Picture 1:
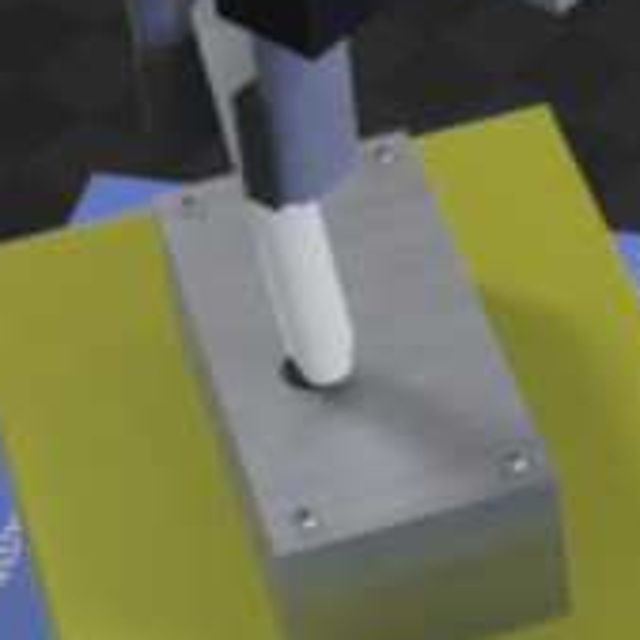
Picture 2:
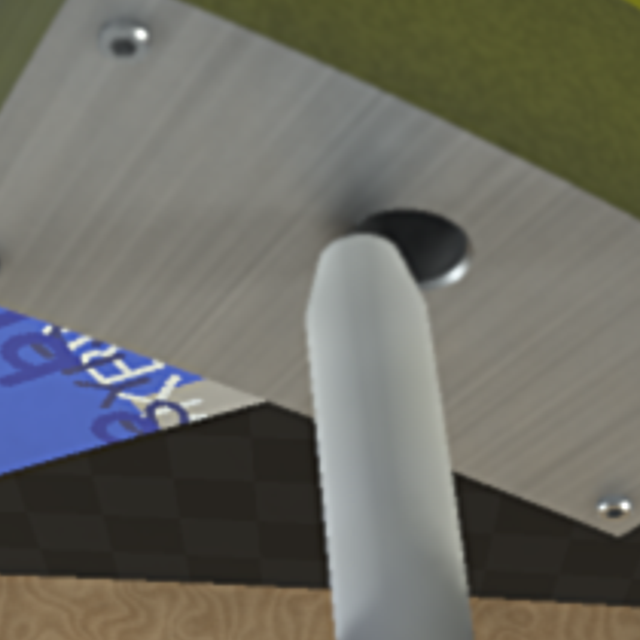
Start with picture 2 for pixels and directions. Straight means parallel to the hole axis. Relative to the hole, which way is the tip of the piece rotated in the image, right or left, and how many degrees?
Left, 7 degrees
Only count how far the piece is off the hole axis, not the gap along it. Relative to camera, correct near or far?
Far
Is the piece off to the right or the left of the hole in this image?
The left
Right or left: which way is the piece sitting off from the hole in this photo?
left
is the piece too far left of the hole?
yes
